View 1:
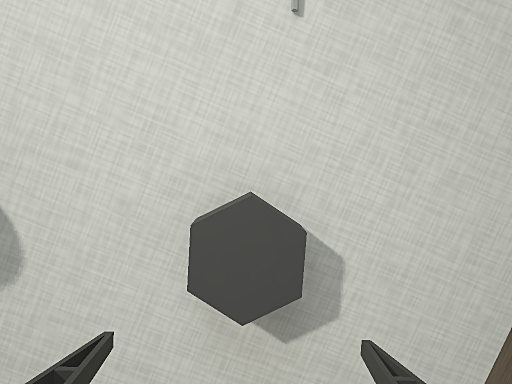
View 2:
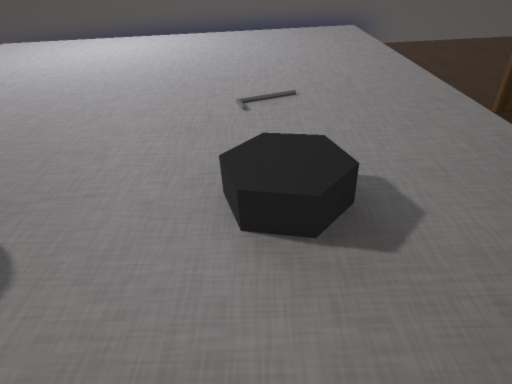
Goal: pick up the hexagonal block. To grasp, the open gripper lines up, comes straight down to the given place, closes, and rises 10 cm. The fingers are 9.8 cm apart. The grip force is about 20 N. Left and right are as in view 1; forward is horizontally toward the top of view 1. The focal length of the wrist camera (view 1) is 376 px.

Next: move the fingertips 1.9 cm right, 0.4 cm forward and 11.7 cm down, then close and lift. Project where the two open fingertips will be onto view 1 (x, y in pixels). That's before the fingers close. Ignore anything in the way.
(199, 253) and (337, 258)

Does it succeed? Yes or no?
No
